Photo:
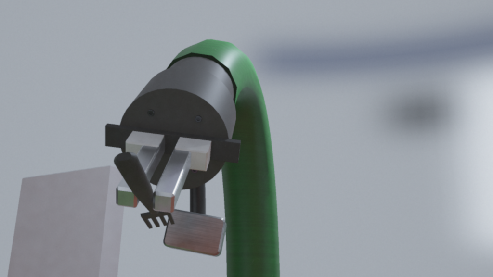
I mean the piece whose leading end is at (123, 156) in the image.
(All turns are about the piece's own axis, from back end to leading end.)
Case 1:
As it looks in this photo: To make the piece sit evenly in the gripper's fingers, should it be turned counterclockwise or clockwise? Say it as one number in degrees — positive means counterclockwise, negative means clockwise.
-18.8
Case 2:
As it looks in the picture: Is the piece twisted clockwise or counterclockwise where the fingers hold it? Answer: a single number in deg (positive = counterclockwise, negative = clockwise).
+18.8
